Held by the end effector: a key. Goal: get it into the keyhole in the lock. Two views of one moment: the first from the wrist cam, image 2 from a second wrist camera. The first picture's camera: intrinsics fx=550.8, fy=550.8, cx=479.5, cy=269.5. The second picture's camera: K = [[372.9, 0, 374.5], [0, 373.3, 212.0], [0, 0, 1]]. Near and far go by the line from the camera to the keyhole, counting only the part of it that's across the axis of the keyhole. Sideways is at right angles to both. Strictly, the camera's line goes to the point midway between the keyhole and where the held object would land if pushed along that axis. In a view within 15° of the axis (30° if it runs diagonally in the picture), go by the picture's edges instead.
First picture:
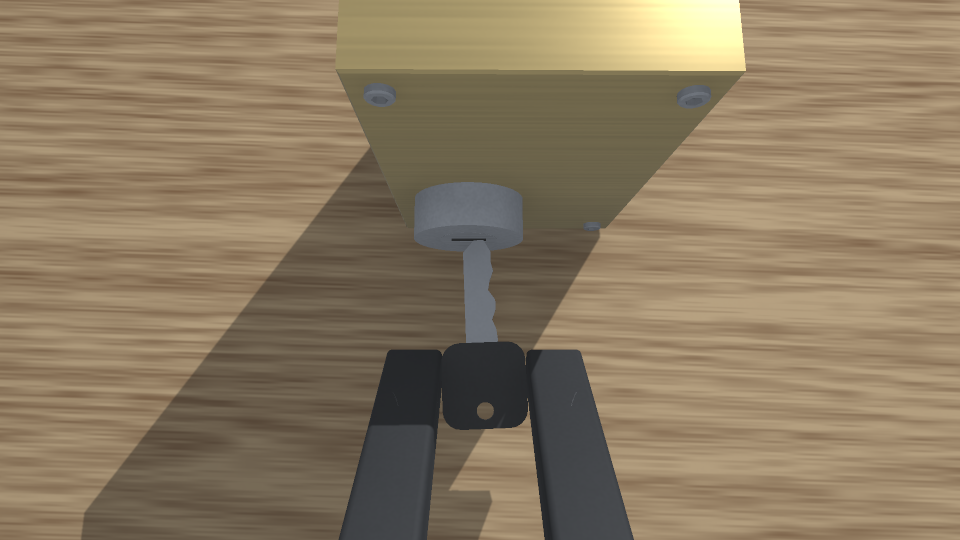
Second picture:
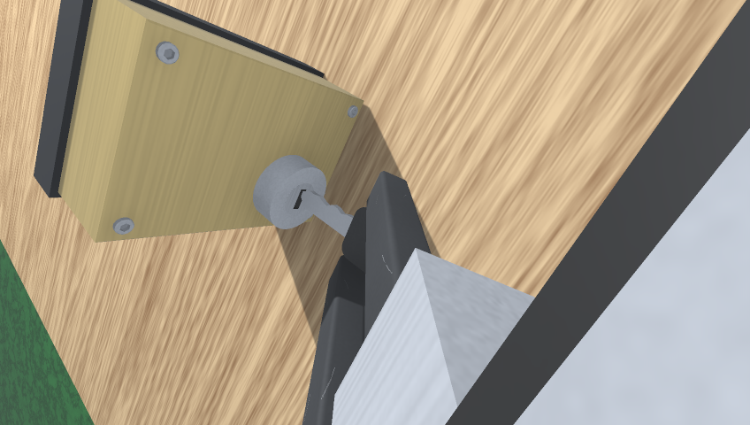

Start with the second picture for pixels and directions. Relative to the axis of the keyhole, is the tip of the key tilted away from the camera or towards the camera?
Away
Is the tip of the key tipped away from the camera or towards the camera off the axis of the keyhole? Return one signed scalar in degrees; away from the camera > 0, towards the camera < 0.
2
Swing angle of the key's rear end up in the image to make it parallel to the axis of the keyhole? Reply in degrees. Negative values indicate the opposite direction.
-2
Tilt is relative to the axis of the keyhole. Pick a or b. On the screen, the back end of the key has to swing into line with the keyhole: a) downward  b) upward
a
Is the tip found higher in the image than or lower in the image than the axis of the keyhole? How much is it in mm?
2.6 mm higher
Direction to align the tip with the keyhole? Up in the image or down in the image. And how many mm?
2.6 mm down
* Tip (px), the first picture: (478, 241)
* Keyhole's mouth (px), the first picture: (468, 239)
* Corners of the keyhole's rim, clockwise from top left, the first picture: (451, 238), (486, 238), (485, 241), (451, 241)
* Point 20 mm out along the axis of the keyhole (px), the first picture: (468, 321)
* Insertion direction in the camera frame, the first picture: [0.00, -0.98, 0.19]
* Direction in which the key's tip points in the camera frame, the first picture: [-0.04, -0.98, 0.20]
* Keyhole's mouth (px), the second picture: (299, 199)
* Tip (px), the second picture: (304, 193)
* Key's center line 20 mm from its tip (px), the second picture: (341, 220)
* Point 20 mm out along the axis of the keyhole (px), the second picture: (336, 228)
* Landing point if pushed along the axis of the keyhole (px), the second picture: (303, 193)
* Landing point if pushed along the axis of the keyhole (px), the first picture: (478, 240)
